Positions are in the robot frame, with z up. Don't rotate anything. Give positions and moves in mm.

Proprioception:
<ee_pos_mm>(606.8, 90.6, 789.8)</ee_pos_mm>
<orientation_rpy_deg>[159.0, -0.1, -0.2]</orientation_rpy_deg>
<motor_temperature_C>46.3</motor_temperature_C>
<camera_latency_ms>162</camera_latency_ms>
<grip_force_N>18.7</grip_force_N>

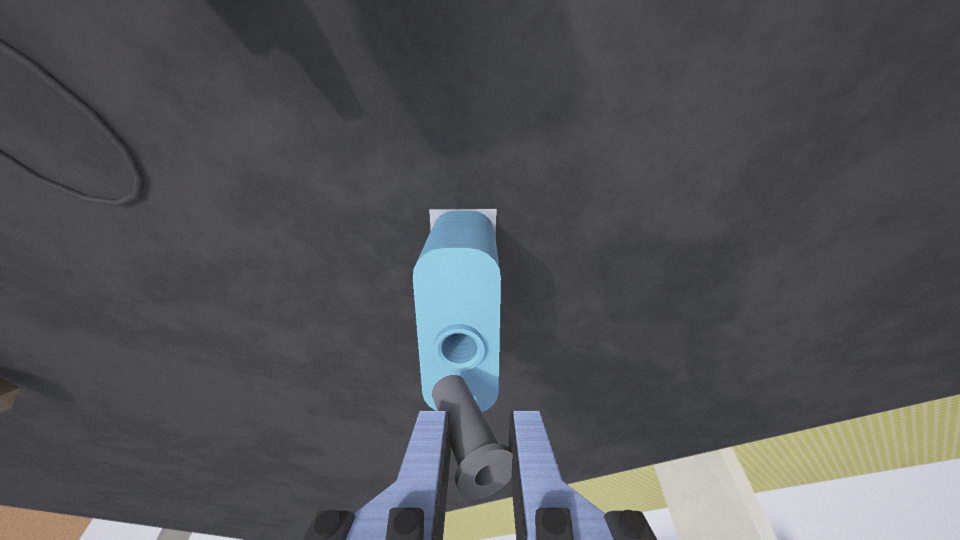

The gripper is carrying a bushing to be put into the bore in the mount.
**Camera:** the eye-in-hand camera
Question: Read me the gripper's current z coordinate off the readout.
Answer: 789.8 mm
